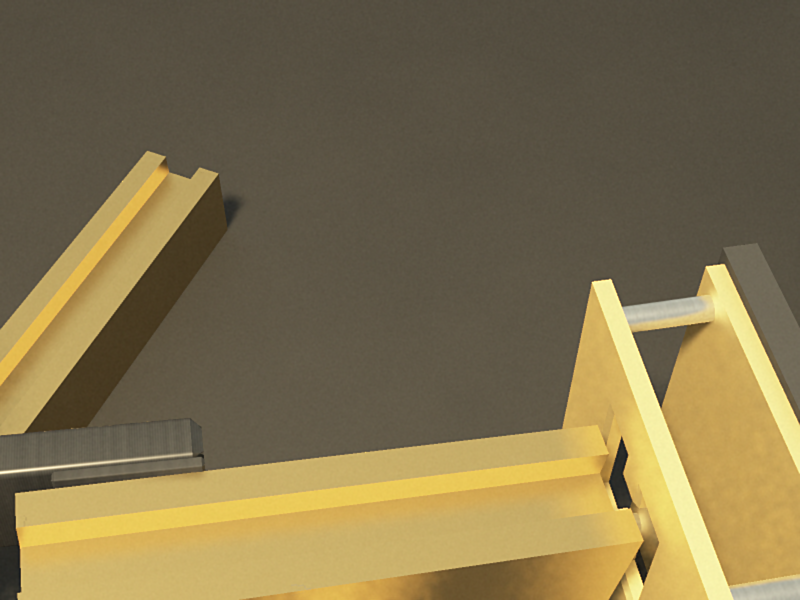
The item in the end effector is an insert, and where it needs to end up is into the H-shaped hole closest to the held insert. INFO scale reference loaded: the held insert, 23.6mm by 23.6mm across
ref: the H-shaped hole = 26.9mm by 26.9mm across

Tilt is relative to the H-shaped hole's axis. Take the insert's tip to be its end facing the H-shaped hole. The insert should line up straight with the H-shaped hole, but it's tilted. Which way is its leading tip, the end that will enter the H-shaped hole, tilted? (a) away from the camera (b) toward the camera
a

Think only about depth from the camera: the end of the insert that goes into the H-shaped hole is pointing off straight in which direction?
Away from the camera

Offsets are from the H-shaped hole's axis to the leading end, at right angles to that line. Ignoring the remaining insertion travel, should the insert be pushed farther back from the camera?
Yes.
